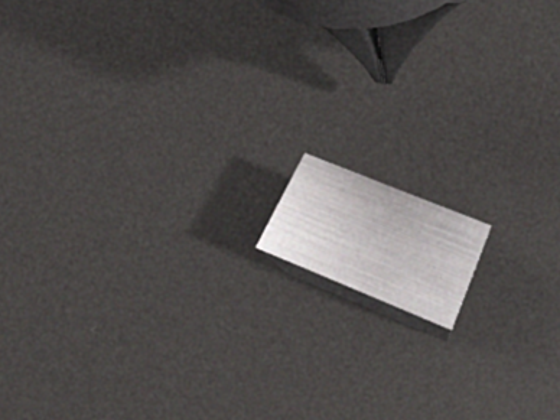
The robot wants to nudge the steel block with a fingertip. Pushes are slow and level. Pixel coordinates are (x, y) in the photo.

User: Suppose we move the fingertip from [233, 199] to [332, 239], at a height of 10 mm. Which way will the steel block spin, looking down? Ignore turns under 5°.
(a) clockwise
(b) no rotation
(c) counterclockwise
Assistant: b
